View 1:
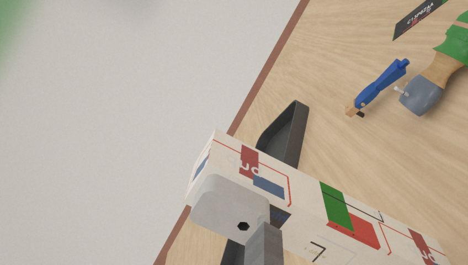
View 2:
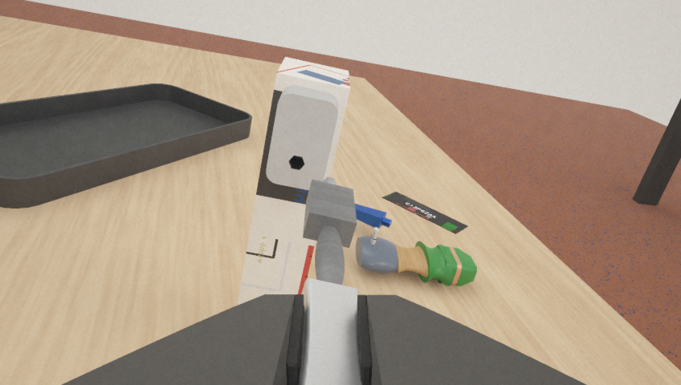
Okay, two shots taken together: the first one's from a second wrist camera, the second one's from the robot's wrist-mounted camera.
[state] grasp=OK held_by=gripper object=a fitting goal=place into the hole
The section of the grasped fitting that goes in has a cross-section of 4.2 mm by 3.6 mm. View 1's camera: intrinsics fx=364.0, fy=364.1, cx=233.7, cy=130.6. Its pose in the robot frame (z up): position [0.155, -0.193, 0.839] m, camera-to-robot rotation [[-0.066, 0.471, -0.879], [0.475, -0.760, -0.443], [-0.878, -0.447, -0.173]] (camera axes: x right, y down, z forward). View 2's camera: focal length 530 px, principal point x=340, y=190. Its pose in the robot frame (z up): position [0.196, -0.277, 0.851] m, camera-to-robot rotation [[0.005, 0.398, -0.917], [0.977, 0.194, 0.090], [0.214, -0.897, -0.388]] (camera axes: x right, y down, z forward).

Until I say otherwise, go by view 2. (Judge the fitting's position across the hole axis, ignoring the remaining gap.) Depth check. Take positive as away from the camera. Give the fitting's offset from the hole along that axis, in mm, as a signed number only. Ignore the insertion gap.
+3.3

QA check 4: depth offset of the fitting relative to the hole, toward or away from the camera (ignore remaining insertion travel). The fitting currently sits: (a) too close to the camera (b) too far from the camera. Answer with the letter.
b

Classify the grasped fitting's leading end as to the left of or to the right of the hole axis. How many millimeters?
right, 10.0 mm

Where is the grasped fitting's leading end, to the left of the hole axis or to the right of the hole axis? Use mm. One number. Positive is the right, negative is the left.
10.0

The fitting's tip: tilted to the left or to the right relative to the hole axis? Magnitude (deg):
left, 1 deg

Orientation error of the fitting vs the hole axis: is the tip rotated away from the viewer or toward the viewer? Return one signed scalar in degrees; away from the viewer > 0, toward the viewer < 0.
1
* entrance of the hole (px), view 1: x=243, y=226
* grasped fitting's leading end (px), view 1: x=263, y=218
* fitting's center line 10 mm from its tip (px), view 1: x=263, y=239
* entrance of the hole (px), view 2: x=296, y=162
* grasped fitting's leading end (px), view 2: x=329, y=182
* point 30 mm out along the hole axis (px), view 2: x=287, y=207
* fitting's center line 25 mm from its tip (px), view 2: x=329, y=221
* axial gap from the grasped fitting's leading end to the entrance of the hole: 4.2 mm
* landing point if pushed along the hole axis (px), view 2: x=329, y=177
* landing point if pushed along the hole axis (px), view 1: x=263, y=210

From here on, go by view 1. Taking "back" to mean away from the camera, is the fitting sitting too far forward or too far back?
too far forward
